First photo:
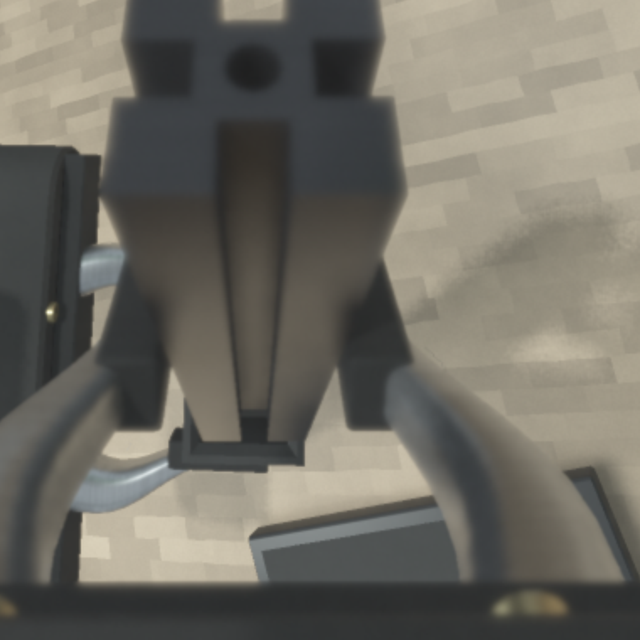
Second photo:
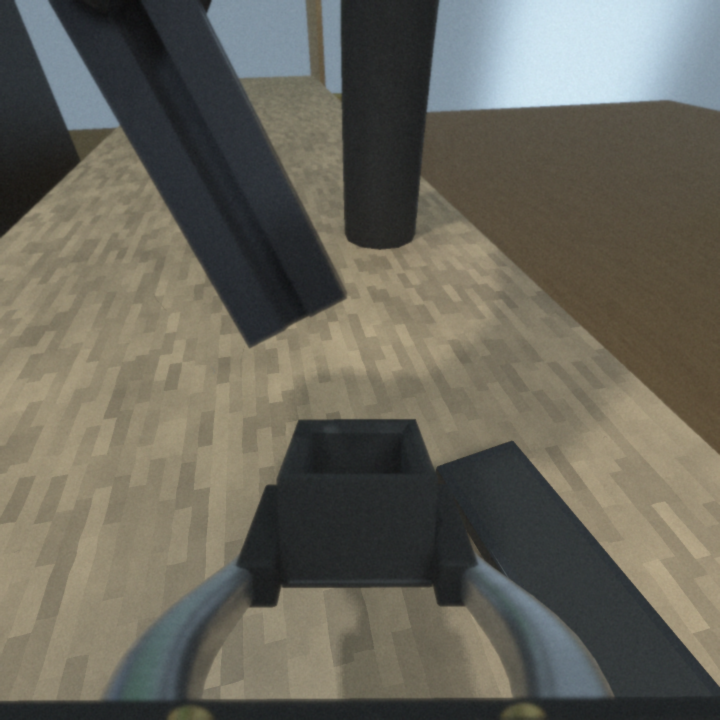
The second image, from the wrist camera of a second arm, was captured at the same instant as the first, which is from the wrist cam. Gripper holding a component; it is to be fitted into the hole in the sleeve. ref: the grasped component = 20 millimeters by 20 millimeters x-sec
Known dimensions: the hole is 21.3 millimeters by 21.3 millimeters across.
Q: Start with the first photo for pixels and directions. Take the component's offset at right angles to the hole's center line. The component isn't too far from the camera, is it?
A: No, it isn't.
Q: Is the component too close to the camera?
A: Yes.
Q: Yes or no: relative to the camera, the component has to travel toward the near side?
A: No
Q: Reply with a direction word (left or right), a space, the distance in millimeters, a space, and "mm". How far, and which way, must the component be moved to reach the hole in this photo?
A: left 2.0 mm
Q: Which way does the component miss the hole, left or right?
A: right
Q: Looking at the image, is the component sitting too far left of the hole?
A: No
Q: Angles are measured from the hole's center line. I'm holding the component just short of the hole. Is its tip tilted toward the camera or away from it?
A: Away from the camera.
